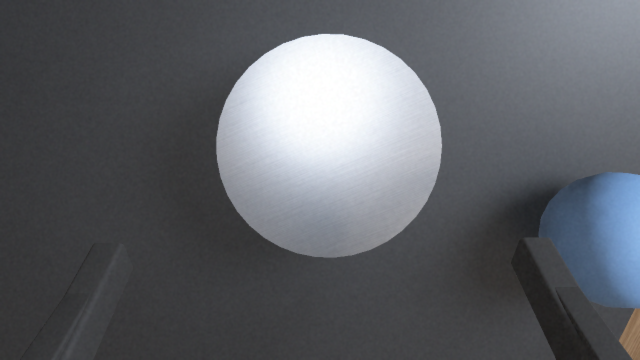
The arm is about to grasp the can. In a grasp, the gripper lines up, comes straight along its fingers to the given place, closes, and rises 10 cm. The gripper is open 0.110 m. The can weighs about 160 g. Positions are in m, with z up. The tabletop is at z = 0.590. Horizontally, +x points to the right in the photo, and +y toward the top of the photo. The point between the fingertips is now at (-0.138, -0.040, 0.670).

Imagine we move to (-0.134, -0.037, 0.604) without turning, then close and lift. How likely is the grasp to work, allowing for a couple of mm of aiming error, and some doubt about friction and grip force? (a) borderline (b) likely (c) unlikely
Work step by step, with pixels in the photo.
Open fingertips: (204, 188) and (457, 185)
Their height above the table: 0.014 m
Way in: clear.
The fingers overlap it by 0.025 m from their tips.
Width at the pads: 0.078 m
Once gripped, the pads press on it about 20° from head-on.
Weight: about 160 g
Center of mass: (328, 145)
The pads can hold that.
Answer: b
